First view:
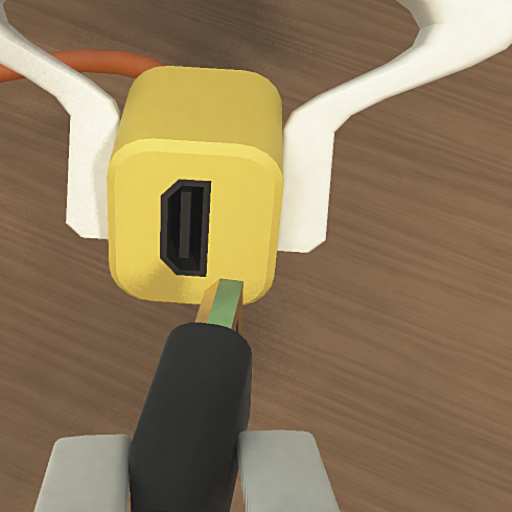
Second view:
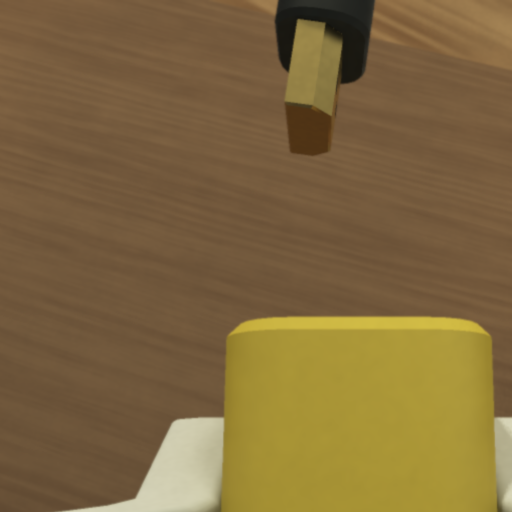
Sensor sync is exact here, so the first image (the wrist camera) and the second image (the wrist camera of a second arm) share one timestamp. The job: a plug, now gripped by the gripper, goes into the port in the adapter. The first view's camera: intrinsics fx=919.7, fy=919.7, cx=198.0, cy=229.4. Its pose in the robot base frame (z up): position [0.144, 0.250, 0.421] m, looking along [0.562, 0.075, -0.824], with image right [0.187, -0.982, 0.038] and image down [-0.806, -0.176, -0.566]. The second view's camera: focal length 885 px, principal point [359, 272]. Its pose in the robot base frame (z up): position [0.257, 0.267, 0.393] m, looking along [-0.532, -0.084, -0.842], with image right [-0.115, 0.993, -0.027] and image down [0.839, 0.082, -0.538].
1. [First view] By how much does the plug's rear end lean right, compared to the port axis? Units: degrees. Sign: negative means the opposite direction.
-8

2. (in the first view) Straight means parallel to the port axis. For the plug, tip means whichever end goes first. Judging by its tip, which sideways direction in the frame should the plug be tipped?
Left

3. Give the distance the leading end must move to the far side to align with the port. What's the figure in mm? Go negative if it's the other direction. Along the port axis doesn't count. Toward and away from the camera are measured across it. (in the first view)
1.6

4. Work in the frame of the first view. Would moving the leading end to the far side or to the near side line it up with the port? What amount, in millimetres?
1.6 mm to the far side

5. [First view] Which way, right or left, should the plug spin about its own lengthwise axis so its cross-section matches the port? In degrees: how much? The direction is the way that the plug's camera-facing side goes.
2 degrees right

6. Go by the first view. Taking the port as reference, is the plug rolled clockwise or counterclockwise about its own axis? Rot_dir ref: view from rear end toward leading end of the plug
Counterclockwise
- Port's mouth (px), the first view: [184, 229]
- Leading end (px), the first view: [223, 324]
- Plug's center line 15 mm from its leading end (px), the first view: [199, 415]
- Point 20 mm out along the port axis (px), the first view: [171, 324]
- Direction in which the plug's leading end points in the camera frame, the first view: [0.20, -0.56, 0.81]
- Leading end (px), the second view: [308, 133]
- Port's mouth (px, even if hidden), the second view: [370, 337]
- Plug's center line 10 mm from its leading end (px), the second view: [322, 43]
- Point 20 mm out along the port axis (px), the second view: [369, 145]
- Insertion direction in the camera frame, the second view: [0.00, 0.98, -0.22]
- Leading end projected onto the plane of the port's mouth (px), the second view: [306, 335]
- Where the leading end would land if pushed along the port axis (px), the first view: [230, 224]

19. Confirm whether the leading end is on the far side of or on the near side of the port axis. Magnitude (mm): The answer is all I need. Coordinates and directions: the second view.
1.2 mm to the near side

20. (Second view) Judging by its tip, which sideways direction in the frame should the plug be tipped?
Right

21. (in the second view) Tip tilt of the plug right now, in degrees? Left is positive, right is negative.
+8°
